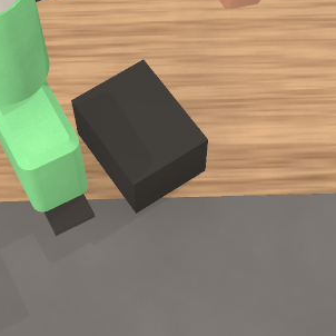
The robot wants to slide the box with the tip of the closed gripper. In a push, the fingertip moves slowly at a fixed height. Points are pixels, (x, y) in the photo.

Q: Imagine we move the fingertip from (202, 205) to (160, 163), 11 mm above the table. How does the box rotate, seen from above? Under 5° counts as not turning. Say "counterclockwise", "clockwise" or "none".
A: none
